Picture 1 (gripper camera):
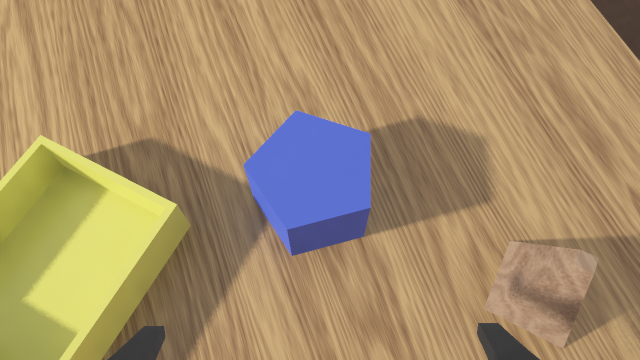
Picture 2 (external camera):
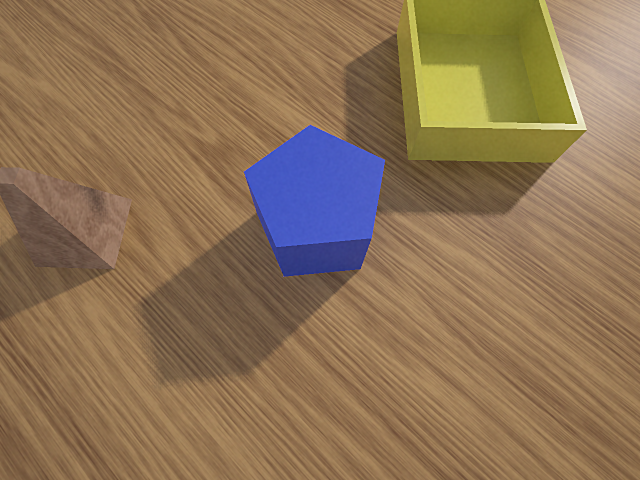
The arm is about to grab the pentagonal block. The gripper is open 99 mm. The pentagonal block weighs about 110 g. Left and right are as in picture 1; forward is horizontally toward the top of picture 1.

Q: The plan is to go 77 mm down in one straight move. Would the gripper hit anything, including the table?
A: No.
